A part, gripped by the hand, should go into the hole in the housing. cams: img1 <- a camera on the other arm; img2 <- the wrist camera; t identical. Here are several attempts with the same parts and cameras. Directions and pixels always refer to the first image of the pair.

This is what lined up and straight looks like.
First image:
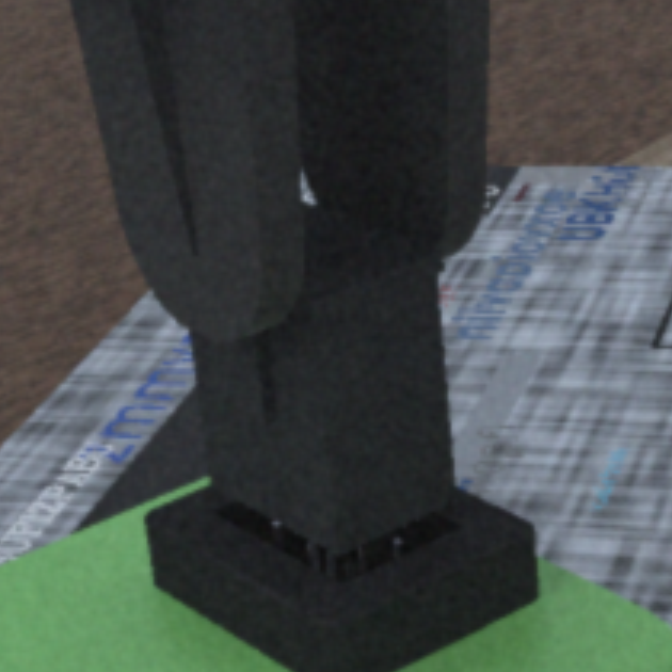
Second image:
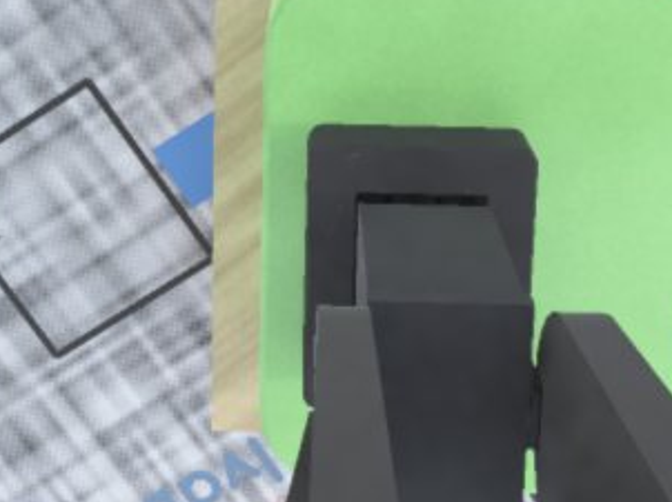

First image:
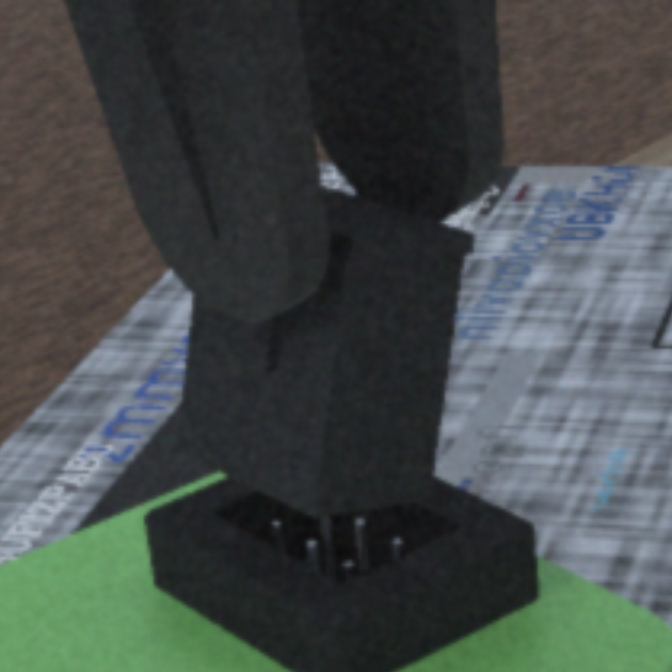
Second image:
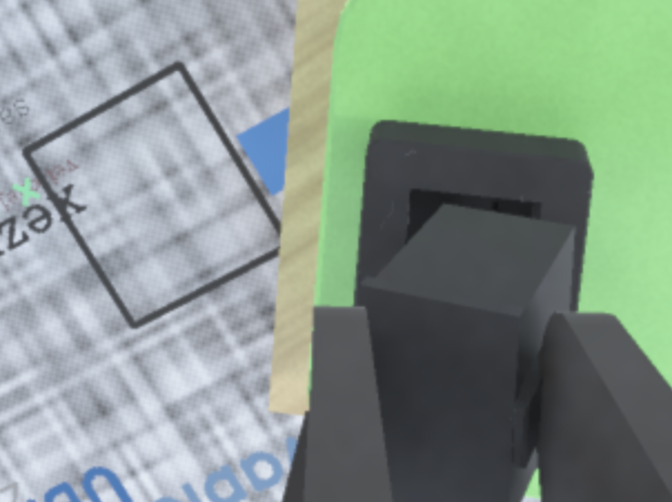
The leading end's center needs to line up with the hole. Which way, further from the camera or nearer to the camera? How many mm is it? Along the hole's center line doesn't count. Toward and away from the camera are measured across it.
3.0 mm further
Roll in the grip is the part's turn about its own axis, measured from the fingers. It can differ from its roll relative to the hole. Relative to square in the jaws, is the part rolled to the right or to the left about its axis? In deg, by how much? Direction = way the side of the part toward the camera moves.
0°
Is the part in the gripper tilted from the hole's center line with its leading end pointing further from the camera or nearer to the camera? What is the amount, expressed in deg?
10° nearer
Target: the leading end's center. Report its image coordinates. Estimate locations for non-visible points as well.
[301, 477]
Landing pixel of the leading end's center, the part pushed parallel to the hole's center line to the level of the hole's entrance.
[308, 536]

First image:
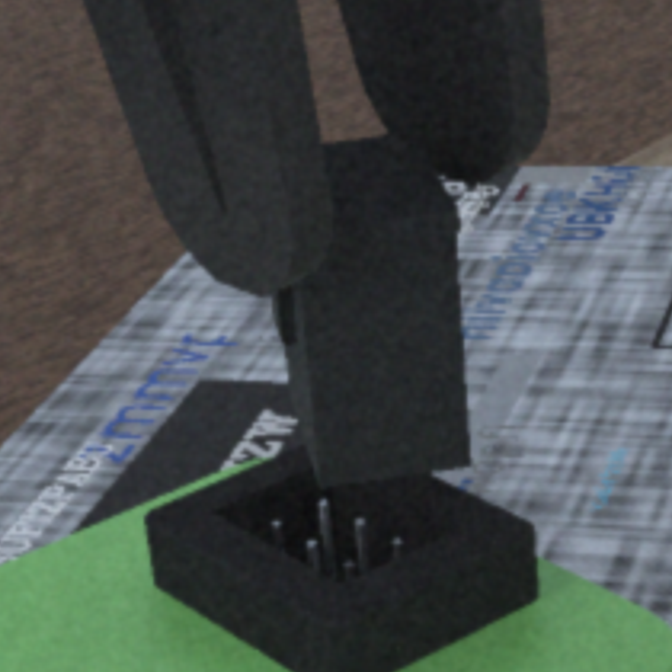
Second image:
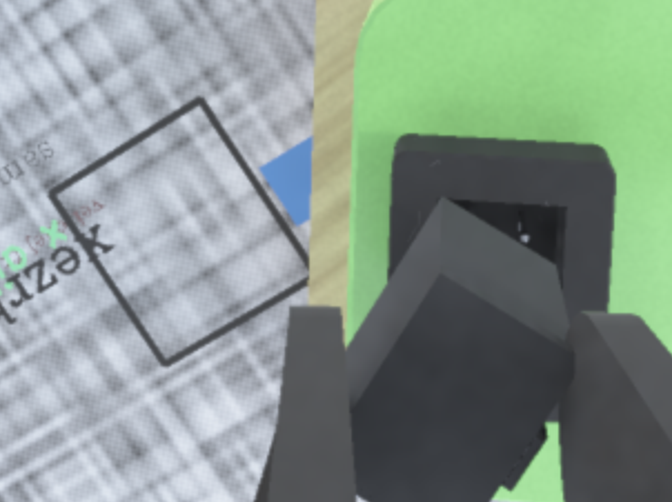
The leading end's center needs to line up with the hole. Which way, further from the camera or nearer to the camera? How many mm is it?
2.5 mm nearer
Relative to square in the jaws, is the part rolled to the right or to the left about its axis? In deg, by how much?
29° left
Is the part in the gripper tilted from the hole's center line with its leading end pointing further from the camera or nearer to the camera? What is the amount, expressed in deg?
1° further
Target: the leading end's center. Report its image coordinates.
[377, 431]
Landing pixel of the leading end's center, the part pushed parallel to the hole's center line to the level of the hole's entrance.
[384, 501]

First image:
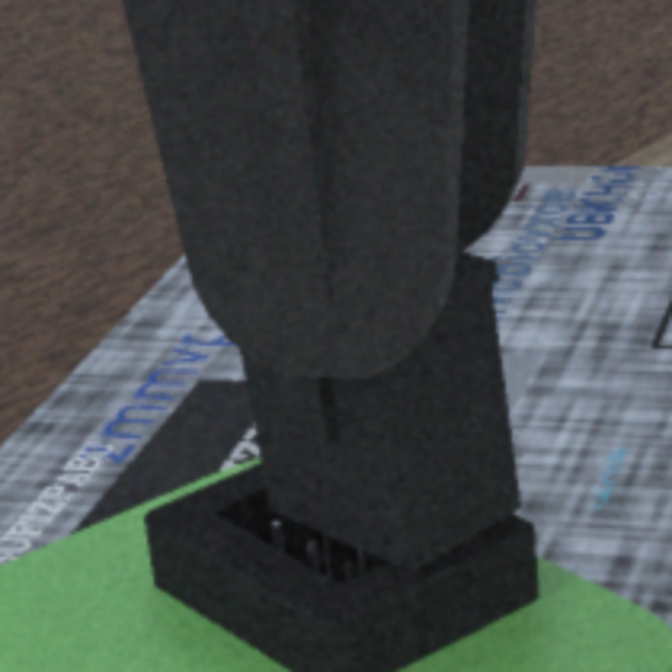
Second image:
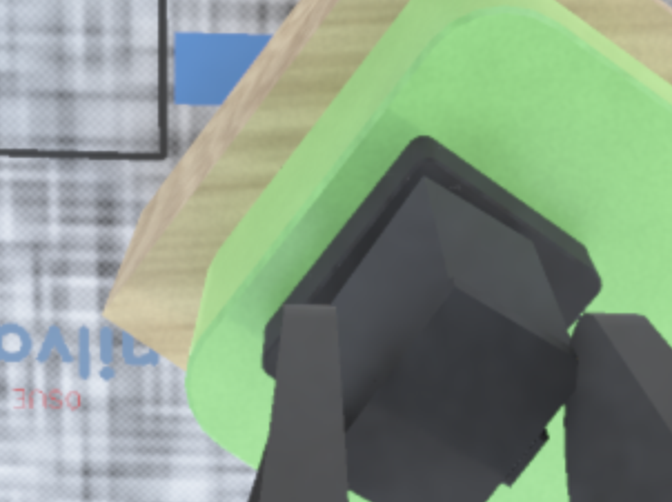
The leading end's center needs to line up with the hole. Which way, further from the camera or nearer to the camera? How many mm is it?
1.1 mm further
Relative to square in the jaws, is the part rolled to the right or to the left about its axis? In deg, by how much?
32° left
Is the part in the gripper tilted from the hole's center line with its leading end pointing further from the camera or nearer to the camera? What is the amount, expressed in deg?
0°
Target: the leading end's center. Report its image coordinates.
[394, 511]
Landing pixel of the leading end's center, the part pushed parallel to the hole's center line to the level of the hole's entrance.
[394, 517]
